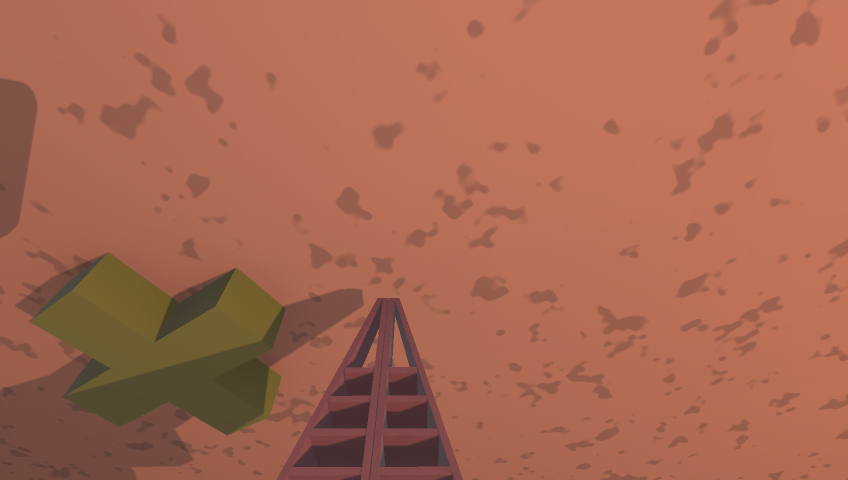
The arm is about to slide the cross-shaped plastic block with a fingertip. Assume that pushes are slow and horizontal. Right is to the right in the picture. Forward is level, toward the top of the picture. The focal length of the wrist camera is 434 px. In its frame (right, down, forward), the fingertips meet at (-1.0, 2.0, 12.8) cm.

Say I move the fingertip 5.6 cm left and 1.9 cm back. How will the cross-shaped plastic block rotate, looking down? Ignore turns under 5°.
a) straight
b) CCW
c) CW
a

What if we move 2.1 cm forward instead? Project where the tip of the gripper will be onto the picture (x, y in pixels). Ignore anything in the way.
(385, 250)
